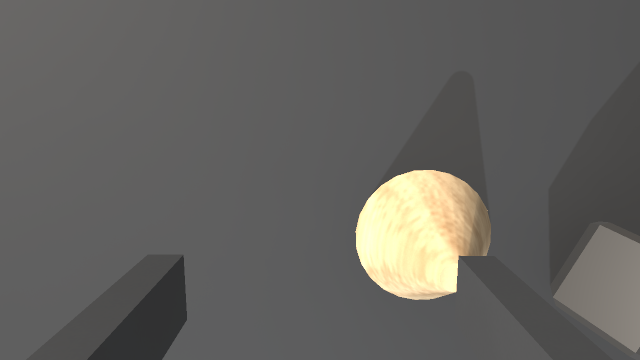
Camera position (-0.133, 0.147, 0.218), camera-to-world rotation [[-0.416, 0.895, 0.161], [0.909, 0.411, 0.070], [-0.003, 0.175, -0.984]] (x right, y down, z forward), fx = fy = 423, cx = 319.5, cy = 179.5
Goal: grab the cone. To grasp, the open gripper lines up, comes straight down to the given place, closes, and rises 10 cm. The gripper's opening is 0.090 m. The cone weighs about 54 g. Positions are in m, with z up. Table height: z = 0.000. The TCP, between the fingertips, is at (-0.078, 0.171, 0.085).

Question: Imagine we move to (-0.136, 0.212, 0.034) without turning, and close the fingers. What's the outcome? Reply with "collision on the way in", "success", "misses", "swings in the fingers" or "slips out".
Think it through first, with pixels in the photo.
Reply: Open fingertips: (355, 160) and (560, 161)
Their height above the table: 0.034 m
Way in: clear.
Between the pads: nothing. They close 0.016 m to the side of it.
Answer: misses

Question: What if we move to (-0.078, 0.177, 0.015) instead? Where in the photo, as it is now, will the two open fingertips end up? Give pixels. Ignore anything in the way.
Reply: (241, 231) and (421, 231)

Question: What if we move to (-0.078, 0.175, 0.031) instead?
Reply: (230, 239) and (425, 240)
